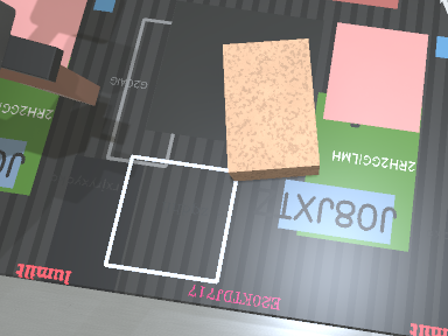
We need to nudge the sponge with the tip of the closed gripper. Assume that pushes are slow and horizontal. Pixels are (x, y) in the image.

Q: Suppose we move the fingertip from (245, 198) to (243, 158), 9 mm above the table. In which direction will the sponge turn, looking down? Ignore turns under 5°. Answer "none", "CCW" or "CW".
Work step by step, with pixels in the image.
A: In the image, it goes mostly up.
The center of mass is at (271, 110).
The push's line passes left of the center of mass.
Pushing up, left of the center of mass, turns it clockwise.
Answer: CW
